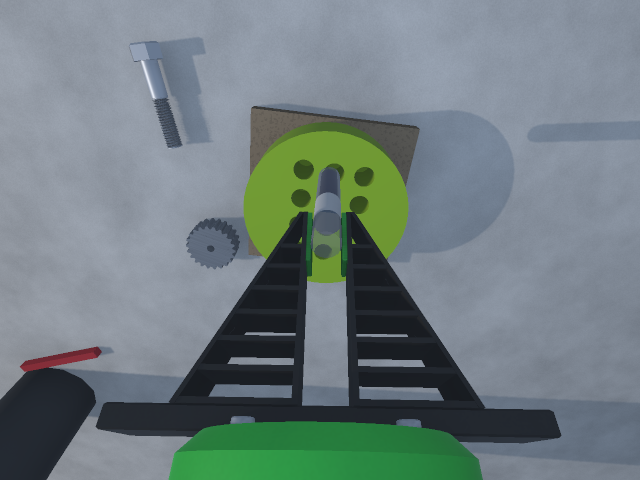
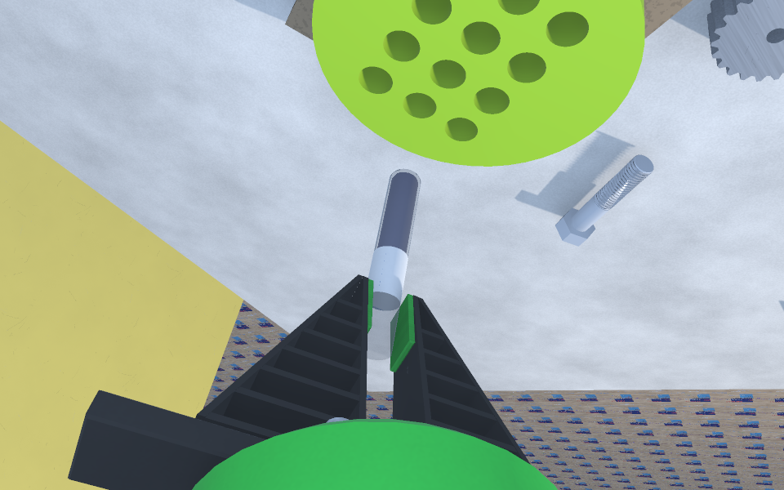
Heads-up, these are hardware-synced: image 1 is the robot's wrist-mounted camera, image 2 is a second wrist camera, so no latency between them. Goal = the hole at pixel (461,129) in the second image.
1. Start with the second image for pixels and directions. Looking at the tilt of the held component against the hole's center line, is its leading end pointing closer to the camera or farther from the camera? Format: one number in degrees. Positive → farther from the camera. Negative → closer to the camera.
3

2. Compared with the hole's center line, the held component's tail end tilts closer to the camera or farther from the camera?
Closer
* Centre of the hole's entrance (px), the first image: (303, 169)
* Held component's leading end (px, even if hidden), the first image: (329, 176)
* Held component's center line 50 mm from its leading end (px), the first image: (327, 225)
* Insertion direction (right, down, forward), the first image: [0.02, -0.47, 0.88]
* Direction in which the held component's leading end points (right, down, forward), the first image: [0.04, -0.52, 0.85]
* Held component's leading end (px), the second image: (405, 178)
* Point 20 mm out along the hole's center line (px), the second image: (453, 172)
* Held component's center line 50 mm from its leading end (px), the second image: (380, 309)
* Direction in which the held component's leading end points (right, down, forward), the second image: [0.16, -0.81, 0.57]
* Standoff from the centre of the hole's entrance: 26.7 mm
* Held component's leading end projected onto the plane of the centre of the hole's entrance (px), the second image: (419, 120)
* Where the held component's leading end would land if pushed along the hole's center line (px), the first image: (329, 161)

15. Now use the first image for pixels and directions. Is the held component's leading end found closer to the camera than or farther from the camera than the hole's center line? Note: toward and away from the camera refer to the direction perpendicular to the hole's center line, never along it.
Closer
